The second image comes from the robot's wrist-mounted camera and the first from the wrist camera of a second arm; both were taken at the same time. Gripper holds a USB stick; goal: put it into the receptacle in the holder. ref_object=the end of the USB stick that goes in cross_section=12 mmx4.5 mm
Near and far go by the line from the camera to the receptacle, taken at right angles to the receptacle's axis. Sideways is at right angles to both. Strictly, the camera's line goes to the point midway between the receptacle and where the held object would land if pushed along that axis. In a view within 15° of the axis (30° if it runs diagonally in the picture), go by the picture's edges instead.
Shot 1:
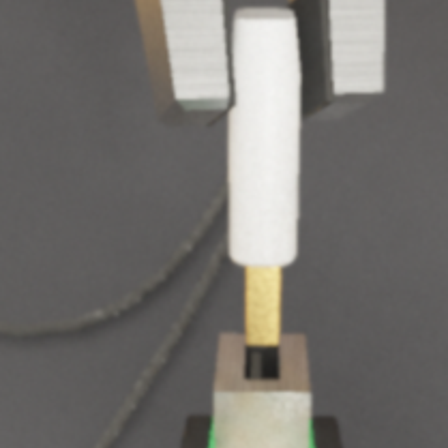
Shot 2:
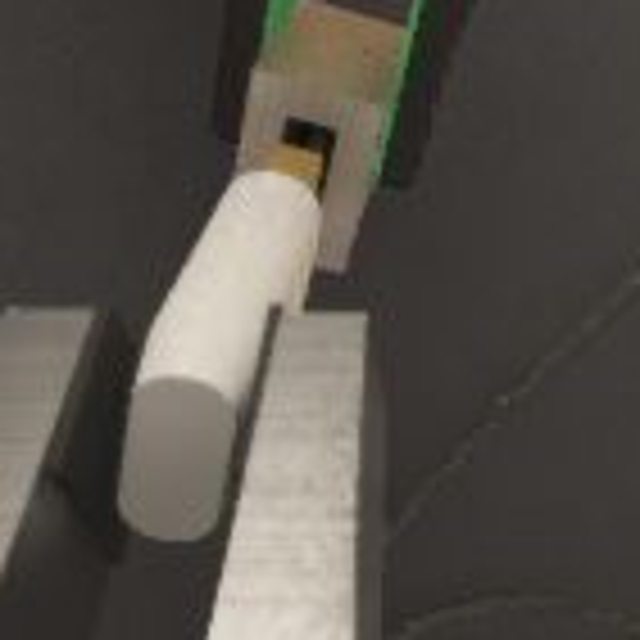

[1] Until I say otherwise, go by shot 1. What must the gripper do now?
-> It's lined up and straight, so push it straight in.
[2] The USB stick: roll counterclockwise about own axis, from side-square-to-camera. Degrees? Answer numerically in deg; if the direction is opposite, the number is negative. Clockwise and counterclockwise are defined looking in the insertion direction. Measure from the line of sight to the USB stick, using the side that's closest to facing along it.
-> 0
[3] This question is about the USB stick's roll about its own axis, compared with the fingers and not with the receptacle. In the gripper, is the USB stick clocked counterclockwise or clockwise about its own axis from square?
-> Clockwise
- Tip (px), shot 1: (262, 328)
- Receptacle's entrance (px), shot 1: (262, 361)
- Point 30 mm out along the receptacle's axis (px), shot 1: (263, 147)
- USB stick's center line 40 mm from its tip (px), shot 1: (264, 18)
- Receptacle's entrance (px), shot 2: (300, 176)
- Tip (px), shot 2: (290, 200)
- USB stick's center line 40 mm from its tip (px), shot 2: (177, 458)
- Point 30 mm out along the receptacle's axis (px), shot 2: (230, 337)
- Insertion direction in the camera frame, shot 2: [-0.05, -0.55, 0.83]
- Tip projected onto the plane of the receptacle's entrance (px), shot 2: (300, 178)
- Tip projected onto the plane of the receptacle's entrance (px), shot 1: (262, 360)
